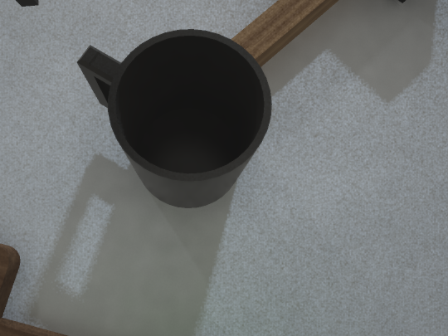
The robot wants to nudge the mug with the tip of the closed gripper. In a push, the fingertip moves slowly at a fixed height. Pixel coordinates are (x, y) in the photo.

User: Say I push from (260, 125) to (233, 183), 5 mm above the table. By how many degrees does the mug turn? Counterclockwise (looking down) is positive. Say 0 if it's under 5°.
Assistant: -26
